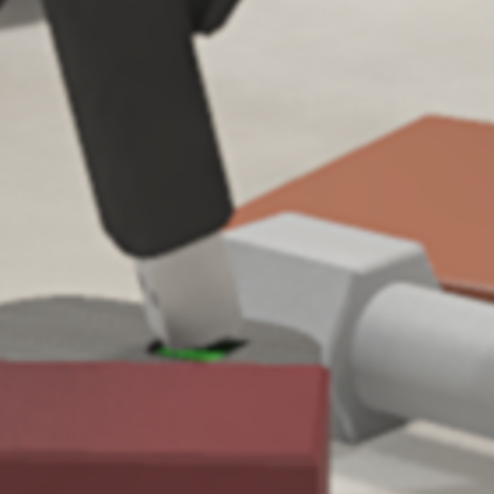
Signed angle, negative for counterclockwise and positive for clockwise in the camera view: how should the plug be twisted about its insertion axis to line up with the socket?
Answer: -41°

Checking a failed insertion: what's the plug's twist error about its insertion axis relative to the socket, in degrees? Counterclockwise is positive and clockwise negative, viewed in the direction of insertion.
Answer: -41°

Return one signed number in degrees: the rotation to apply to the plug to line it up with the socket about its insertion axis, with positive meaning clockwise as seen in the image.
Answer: -41

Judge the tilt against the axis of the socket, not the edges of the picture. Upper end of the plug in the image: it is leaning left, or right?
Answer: left

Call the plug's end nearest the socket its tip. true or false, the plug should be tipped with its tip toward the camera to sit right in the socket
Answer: true

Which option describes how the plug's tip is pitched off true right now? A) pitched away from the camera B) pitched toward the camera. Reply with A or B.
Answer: A
